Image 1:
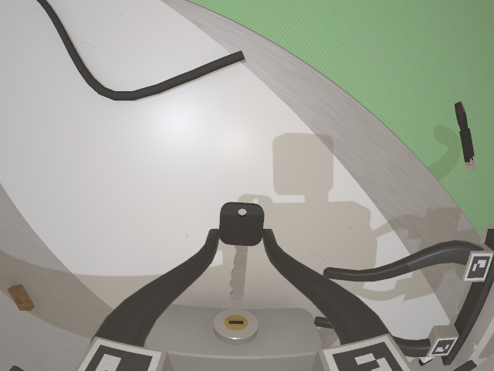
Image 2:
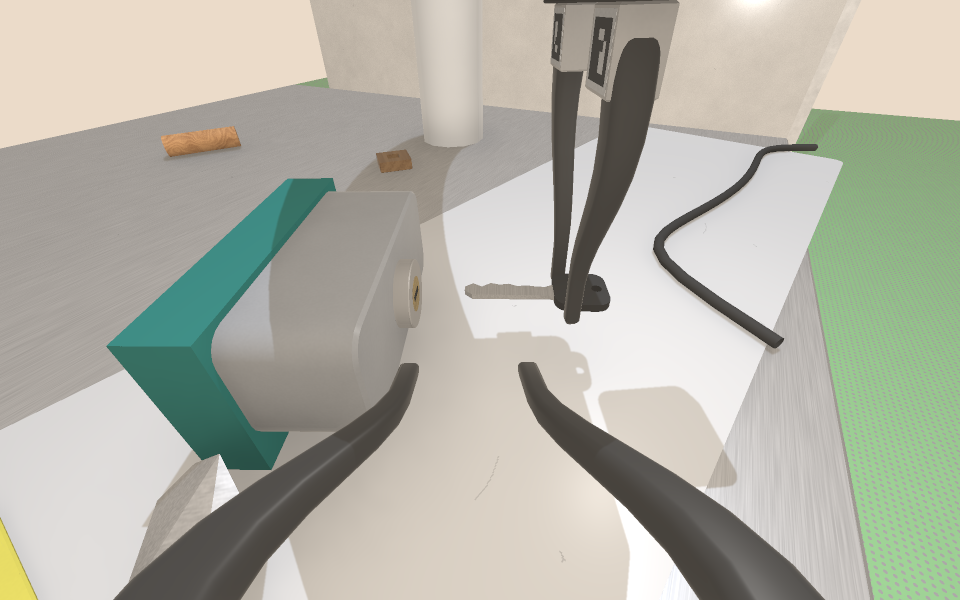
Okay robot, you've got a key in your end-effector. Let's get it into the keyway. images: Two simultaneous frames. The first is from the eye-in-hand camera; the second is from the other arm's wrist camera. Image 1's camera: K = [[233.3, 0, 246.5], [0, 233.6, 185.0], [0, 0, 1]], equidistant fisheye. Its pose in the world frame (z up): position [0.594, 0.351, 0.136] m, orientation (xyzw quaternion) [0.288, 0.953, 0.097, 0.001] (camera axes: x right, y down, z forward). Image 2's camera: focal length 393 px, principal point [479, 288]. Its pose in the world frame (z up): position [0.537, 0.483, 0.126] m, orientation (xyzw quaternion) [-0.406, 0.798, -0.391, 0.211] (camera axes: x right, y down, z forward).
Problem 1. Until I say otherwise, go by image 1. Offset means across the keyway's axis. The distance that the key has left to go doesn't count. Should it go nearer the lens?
No

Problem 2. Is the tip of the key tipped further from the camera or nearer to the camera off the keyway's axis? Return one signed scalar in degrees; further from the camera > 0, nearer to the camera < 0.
0
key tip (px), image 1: [235, 299]
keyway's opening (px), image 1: [236, 322]
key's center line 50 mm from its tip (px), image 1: [242, 211]
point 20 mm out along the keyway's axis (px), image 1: [237, 296]
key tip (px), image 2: [465, 290]
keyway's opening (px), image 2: [416, 293]
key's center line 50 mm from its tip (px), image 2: [596, 291]
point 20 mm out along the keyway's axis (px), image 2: [467, 293]
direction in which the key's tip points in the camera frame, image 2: [-1.00, -0.01, 0.05]
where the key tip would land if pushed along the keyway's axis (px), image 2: [416, 290]
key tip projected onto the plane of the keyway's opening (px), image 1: [234, 323]

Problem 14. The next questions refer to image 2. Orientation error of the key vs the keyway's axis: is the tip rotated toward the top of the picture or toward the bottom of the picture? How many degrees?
up, 1 deg
